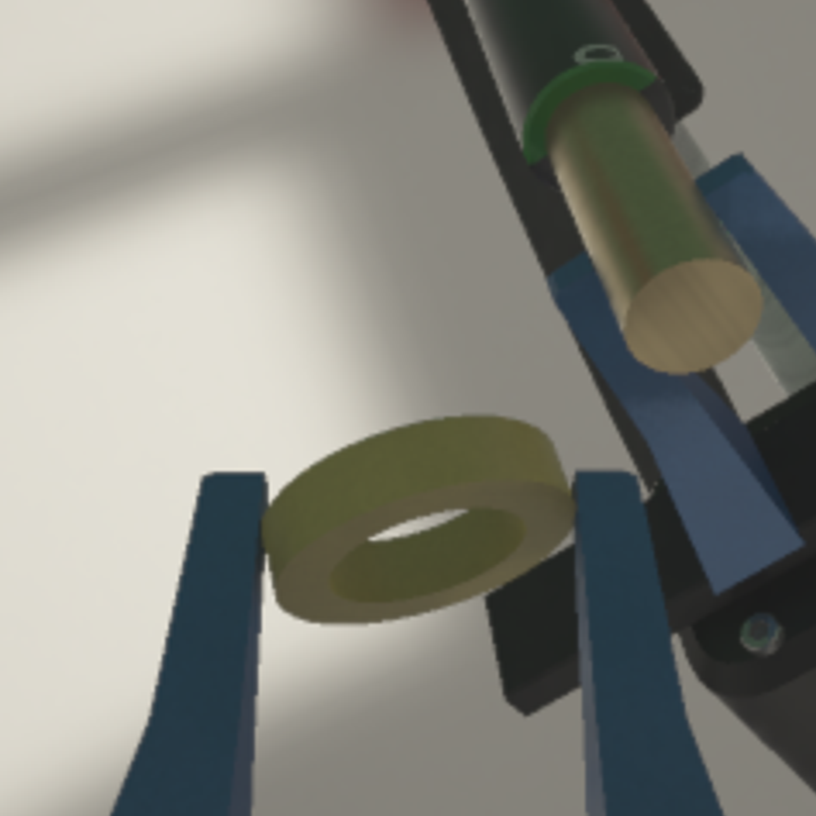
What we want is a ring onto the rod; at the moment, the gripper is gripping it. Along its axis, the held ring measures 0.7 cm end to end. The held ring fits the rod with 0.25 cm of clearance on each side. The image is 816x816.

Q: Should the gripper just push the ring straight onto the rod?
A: No. Tilt the ring's tail end 3° left and 21° closer to the camera, pivoting on its leading end. Move the ring 31 mm right and 4 mm closer to the camera. Then push it straight on.
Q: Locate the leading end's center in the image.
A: [410, 493]
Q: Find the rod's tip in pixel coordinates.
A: [693, 317]
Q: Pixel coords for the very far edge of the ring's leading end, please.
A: [439, 544]
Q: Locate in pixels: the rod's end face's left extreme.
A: [625, 339]
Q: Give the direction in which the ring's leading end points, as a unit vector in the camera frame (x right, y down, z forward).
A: [-0.27, -0.77, 0.58]
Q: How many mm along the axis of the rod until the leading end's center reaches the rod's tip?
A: 7 mm
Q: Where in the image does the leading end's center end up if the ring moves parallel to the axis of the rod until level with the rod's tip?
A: [402, 441]
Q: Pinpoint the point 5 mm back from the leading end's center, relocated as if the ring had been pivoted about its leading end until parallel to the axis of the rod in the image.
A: [416, 533]
